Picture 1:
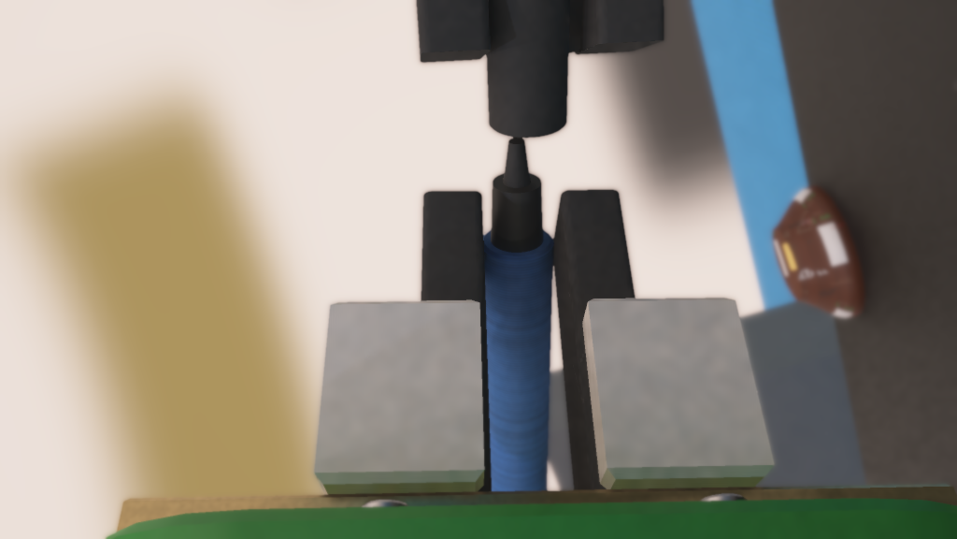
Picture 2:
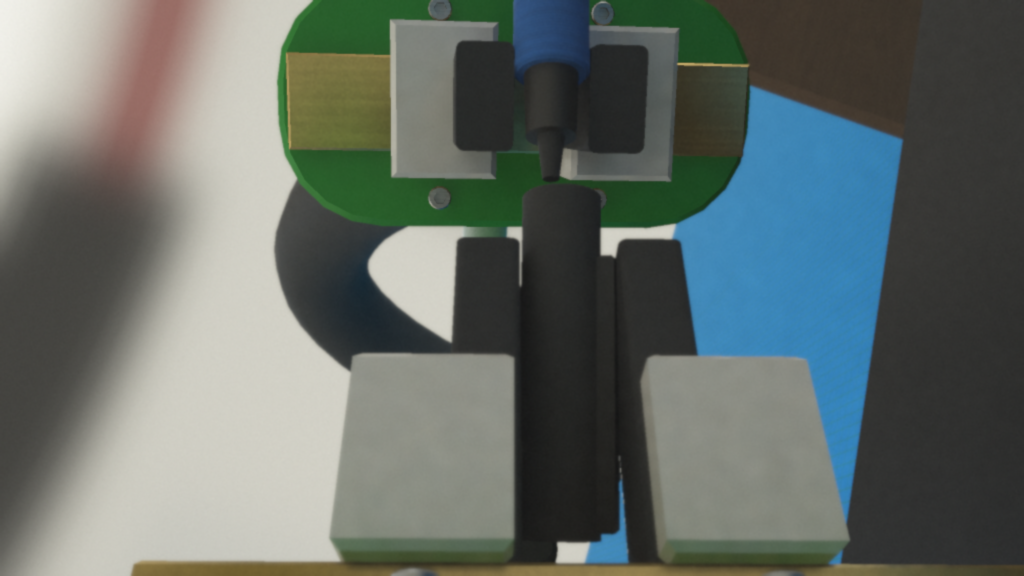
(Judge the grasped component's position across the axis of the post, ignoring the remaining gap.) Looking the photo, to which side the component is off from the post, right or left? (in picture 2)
Right
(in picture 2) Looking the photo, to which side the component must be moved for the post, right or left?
Left
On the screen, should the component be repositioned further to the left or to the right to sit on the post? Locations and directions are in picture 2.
It should be repositioned further to the left.
